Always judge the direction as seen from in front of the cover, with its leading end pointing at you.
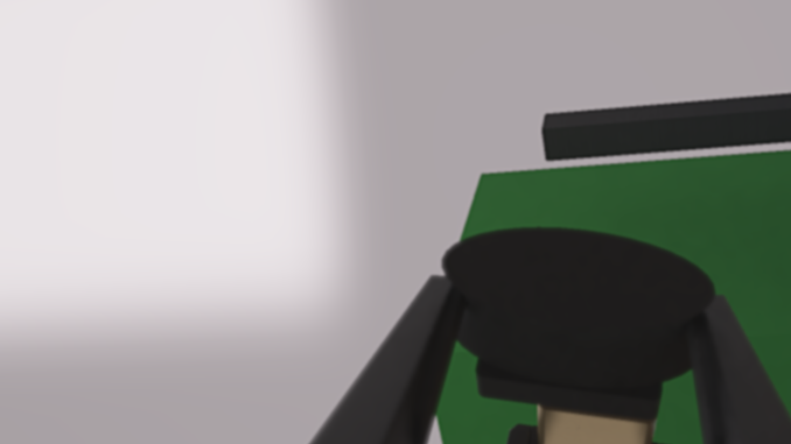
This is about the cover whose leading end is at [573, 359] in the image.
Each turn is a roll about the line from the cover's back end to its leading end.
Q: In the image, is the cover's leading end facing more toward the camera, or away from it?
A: away
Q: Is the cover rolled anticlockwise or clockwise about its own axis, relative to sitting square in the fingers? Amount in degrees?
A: 4 deg anticlockwise
